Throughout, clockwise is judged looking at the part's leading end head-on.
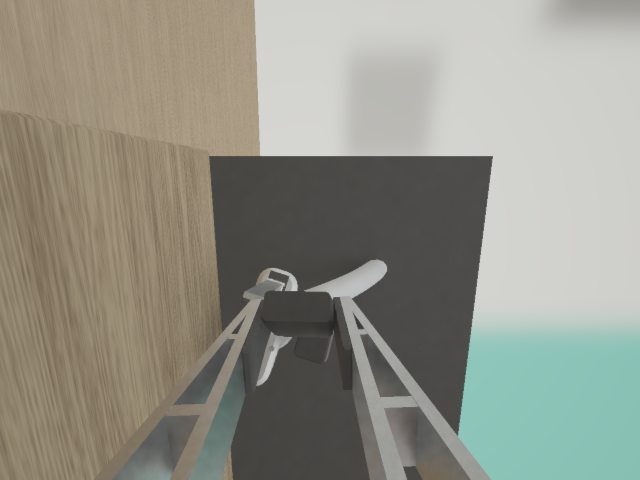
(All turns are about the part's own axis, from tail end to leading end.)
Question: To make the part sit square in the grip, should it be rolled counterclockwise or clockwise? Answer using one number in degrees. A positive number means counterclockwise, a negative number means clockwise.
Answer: -4.0
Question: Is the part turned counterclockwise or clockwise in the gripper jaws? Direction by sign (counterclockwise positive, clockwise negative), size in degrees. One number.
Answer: 4.0
